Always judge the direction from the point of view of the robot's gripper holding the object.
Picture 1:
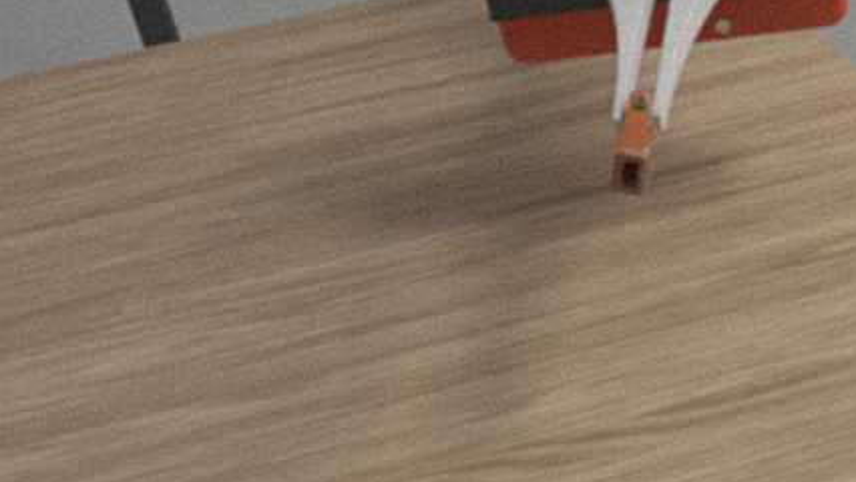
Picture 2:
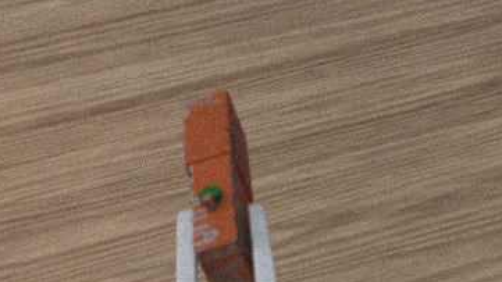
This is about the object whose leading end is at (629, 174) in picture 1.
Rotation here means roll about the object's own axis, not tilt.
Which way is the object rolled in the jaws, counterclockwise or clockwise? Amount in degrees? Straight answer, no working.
Counterclockwise, 16°
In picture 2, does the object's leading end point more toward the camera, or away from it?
Away
